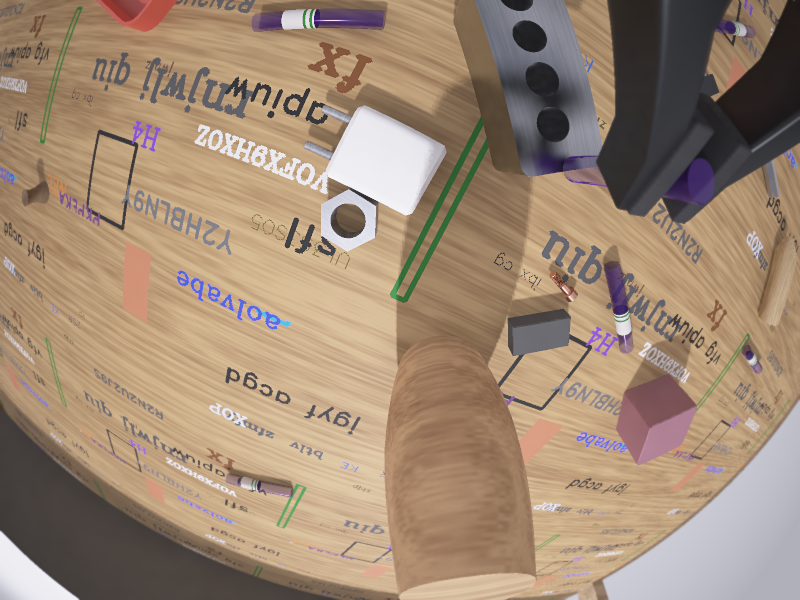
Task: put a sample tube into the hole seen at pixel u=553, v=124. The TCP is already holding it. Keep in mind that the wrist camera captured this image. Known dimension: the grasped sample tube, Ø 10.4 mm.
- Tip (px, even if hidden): [573, 169]
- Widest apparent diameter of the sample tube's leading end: 24 px
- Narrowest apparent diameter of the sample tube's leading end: 20 px
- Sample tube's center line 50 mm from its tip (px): [660, 176]
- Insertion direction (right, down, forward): [0.02, -0.41, 0.91]
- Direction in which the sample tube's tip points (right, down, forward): [0.01, -0.37, 0.93]
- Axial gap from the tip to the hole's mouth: 1.4 mm
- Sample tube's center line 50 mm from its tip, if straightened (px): [658, 183]
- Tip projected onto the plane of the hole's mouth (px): [571, 169]
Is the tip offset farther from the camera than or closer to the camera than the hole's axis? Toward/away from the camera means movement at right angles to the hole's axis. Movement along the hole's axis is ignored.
Farther
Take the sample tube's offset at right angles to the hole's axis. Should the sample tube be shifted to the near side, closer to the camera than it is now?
Yes
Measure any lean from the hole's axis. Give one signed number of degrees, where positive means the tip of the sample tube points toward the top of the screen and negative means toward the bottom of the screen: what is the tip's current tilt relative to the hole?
-2.3
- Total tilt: 2.4°
